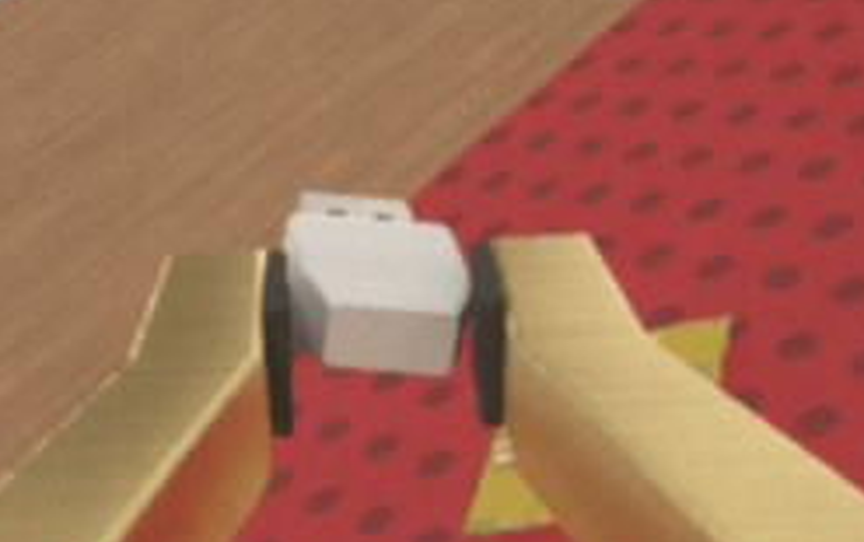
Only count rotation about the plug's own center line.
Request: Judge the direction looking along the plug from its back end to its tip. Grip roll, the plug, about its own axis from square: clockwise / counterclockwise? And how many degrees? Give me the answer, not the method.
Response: Clockwise, 11.0°
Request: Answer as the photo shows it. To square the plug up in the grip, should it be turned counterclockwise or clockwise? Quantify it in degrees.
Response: Counterclockwise, 11.0°
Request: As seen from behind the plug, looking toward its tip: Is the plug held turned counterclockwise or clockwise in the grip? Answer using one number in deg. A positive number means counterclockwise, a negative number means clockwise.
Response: -11.0
